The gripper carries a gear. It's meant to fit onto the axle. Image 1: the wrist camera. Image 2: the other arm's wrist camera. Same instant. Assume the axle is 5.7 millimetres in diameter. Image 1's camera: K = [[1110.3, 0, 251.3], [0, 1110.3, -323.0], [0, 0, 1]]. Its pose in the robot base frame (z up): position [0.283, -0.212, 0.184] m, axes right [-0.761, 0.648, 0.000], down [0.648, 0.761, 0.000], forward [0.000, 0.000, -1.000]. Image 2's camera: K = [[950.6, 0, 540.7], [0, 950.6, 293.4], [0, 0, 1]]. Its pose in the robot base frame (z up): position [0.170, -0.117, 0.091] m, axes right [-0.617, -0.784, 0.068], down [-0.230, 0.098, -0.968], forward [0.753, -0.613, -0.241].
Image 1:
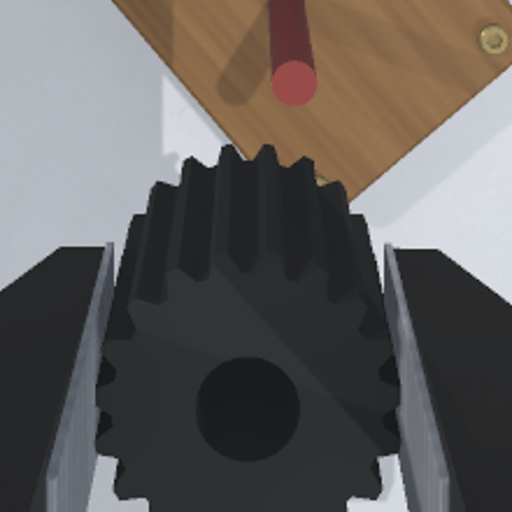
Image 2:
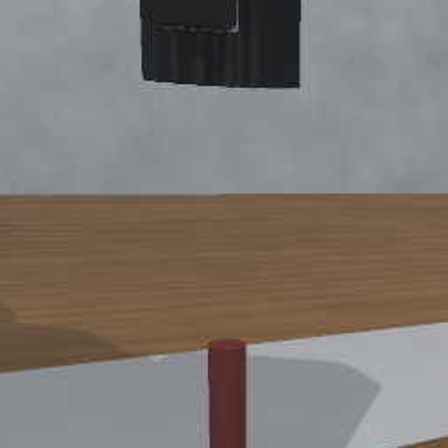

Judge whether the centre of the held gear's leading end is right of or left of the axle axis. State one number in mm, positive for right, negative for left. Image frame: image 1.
-6

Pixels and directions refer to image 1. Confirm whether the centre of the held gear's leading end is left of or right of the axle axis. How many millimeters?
left, 6 mm

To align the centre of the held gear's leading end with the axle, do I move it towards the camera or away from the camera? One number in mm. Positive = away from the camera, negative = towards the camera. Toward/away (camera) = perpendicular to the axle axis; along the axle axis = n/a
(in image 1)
-2

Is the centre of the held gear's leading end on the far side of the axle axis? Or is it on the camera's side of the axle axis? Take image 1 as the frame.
far side

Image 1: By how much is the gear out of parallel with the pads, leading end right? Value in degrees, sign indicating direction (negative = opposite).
0

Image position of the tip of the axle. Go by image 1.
(294, 83)

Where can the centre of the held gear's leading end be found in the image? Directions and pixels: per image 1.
(248, 270)

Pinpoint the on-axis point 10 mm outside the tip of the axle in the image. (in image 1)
(297, 115)

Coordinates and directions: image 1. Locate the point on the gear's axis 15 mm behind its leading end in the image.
(247, 375)

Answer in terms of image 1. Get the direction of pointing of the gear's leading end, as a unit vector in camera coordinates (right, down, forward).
[0.00, 0.00, 1.00]

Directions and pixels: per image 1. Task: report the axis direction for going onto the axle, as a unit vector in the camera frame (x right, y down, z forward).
[0.00, 0.00, 1.00]

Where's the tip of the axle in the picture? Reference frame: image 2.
(226, 344)

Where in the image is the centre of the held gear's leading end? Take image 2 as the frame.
(223, 83)

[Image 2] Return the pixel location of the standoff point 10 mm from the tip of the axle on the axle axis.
(226, 282)

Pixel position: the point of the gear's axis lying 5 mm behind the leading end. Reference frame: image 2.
(222, 49)

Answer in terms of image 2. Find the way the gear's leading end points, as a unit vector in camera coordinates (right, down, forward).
[-0.07, 0.97, 0.24]

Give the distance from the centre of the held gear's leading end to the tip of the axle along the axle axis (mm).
40 mm

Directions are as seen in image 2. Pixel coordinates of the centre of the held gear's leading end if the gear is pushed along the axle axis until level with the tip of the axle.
(226, 333)

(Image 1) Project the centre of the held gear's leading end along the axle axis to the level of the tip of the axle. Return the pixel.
(249, 100)

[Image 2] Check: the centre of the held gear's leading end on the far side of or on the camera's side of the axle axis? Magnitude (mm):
far side, 6 mm

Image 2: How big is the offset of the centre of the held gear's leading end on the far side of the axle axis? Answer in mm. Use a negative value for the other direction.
6
